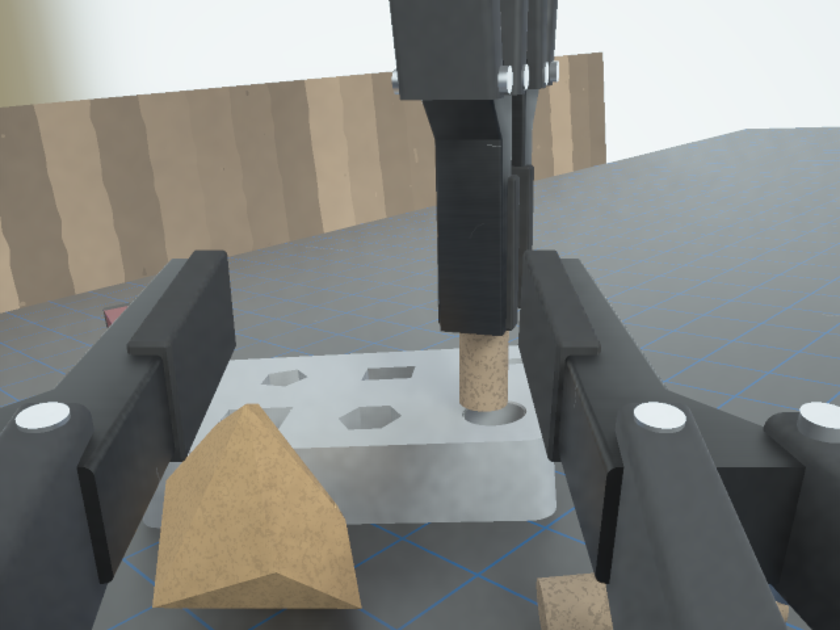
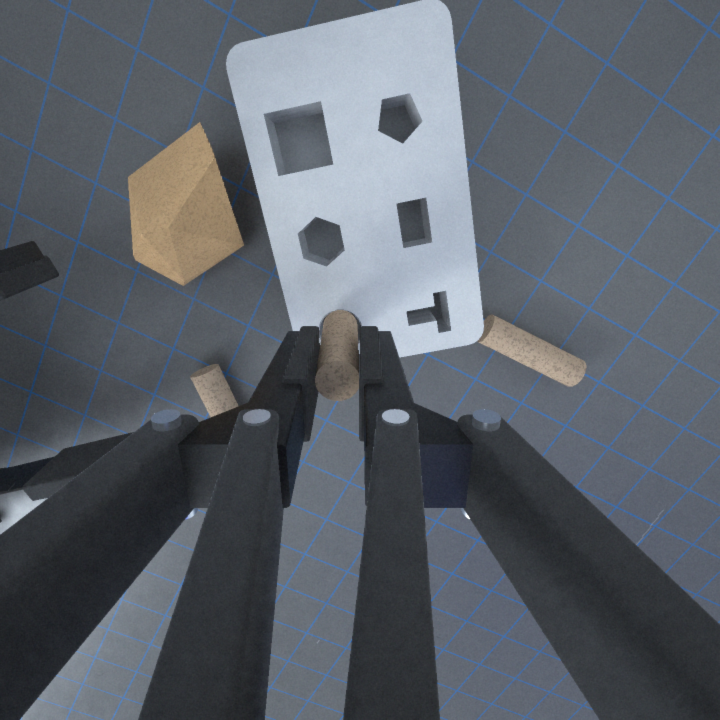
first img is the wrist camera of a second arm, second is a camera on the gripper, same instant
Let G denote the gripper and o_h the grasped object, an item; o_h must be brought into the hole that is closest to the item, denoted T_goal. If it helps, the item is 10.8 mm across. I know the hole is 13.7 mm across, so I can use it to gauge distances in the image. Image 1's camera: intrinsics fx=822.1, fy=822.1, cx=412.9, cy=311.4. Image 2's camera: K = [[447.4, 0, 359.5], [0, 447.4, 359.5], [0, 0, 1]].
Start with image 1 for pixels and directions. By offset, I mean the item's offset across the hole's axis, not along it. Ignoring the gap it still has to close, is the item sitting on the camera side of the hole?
No
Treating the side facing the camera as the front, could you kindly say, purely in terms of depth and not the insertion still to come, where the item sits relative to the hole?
Behind it
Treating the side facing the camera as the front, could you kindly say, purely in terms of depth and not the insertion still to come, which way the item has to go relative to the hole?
Toward the front
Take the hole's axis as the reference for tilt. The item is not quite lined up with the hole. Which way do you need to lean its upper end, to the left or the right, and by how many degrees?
To the left, 5°
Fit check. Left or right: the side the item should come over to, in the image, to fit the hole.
Right
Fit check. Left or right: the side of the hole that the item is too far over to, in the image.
Left
